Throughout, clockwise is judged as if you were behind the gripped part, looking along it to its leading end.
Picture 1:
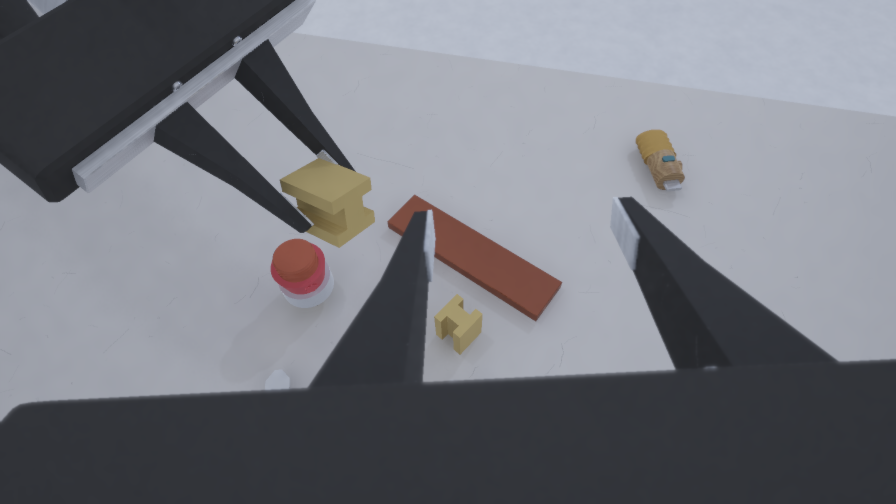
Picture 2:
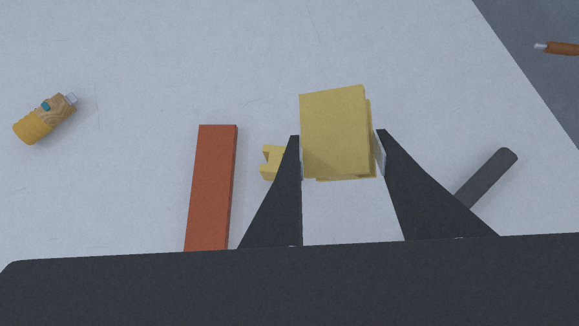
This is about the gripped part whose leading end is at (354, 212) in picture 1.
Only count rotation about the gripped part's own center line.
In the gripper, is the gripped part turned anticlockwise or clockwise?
anticlockwise
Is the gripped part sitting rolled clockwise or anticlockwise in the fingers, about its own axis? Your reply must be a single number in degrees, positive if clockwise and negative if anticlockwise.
-16
